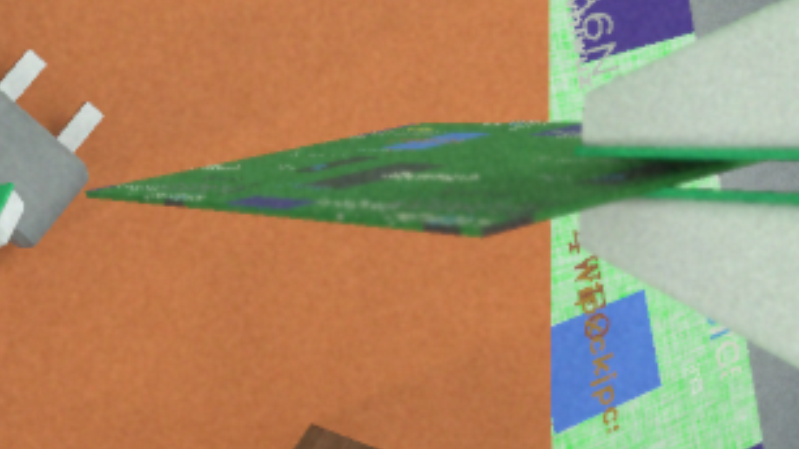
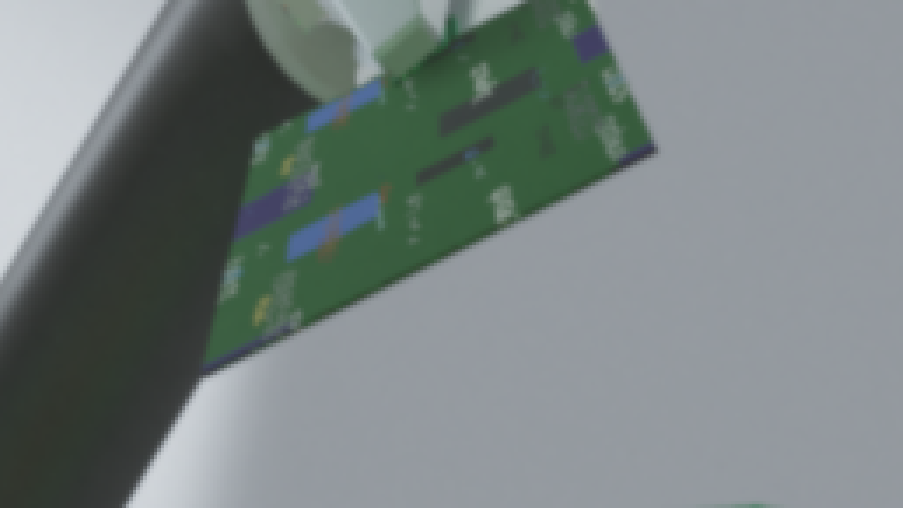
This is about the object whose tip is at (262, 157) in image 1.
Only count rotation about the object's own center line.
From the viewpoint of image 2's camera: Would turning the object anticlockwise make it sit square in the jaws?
Yes
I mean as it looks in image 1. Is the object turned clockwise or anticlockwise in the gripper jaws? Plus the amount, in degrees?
12° anticlockwise
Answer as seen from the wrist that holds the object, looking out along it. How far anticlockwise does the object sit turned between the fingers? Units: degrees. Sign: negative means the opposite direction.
12
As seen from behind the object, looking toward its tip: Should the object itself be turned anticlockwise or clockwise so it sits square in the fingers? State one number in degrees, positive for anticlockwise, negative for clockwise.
-12
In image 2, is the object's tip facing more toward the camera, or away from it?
Toward
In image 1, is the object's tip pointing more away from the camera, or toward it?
Away
